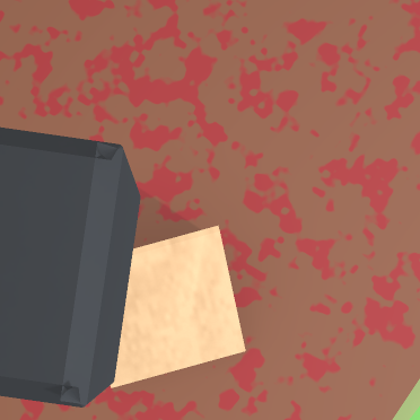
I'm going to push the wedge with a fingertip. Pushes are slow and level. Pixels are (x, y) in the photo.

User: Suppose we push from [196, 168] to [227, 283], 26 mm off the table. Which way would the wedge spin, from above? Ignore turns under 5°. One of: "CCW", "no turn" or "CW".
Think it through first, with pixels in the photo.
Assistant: In the photo, it goes mostly down.
The center of mass is at [157, 296].
The push's line passes right of the center of mass.
Pushing down, right of the center of mass, turns it clockwise.
Answer: CW
